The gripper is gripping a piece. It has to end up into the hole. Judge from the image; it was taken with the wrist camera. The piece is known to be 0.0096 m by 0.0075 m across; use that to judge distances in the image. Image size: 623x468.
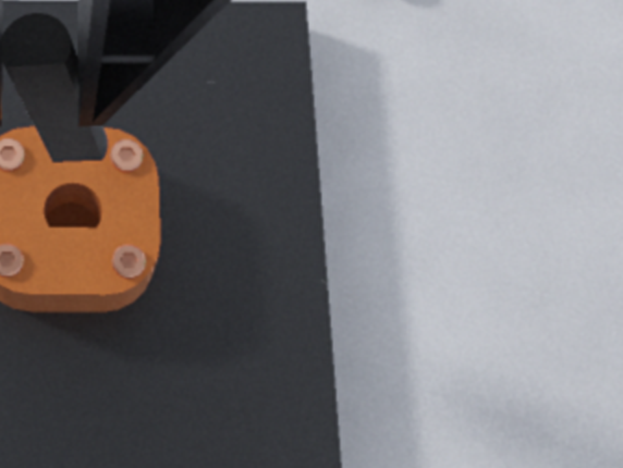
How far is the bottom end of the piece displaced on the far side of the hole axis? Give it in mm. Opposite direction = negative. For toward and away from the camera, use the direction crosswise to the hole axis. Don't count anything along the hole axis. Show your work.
Tip at (77, 144), hole at (72, 210)
Gap along the axis ≈ 26.1 mm
Pushed straight in, it lands at (73, 192)
Its miss has a component of 18.6 px further from the camera
Scale that way ≈ 5.59 px/mm
Offset = 18.6 / 5.59 = 3.3 mm
Answer: 3.3
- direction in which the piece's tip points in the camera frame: [0.19, 0.40, 0.90]
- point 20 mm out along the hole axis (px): (76, 176)
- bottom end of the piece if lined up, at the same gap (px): (77, 165)
